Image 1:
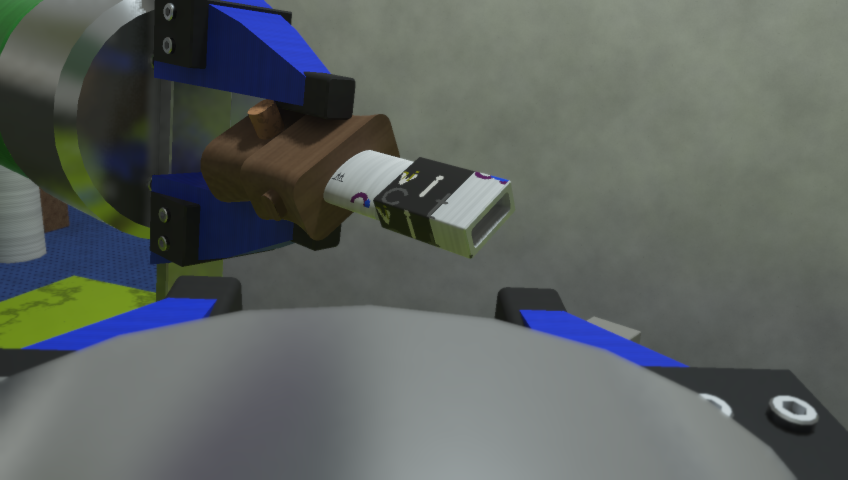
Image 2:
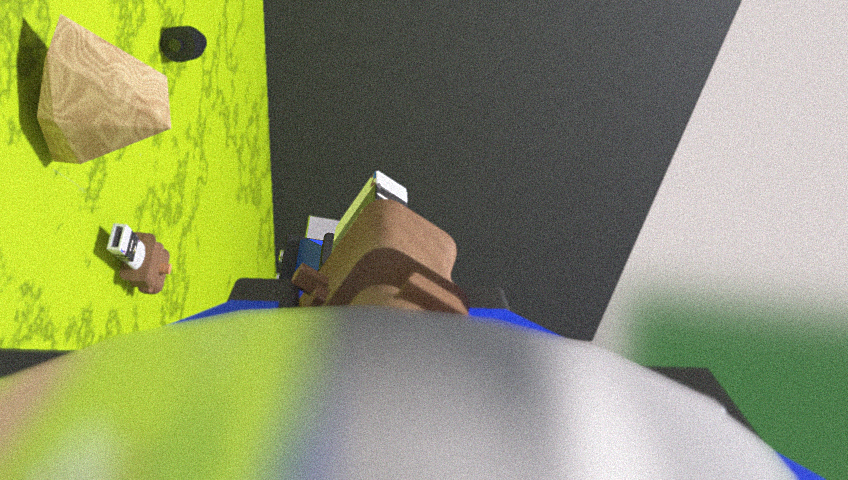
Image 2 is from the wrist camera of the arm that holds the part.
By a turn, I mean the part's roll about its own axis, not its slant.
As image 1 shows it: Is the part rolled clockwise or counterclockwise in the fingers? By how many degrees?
counterclockwise, 31°
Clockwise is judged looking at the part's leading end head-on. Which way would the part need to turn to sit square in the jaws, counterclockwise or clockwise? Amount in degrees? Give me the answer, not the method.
clockwise, 31°
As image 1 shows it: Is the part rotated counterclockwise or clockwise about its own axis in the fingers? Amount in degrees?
counterclockwise, 31°
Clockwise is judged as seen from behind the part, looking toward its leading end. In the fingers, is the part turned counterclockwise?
no
